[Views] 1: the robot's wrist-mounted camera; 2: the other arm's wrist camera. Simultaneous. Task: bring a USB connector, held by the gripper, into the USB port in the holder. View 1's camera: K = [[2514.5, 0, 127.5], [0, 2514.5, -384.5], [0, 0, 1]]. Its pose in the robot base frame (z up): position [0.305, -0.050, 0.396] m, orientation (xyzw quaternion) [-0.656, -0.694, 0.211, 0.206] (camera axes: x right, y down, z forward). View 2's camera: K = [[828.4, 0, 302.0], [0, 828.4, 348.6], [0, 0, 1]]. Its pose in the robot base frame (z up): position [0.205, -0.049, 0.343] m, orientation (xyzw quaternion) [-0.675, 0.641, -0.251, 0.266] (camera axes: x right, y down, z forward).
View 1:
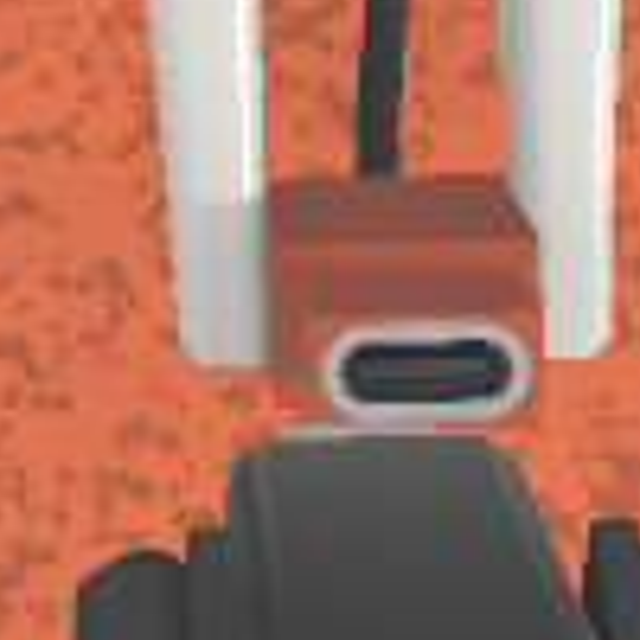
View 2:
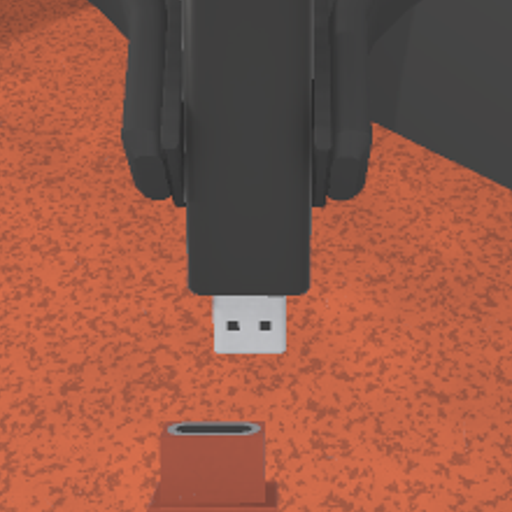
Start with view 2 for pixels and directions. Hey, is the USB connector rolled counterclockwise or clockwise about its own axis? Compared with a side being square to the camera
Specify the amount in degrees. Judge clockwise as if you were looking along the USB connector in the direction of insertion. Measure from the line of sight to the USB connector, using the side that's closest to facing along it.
Clockwise, 2°
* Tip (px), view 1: (361, 449)
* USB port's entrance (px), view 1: (426, 371)
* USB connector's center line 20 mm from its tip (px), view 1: (406, 621)
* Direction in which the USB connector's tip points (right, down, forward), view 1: [0.00, -0.02, 1.00]
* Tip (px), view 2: (249, 352)
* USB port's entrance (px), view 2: (213, 428)
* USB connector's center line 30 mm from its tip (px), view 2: (247, 81)
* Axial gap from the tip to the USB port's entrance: 9.0 mm
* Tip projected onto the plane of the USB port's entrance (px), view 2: (250, 426)
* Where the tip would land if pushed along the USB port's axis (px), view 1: (345, 389)
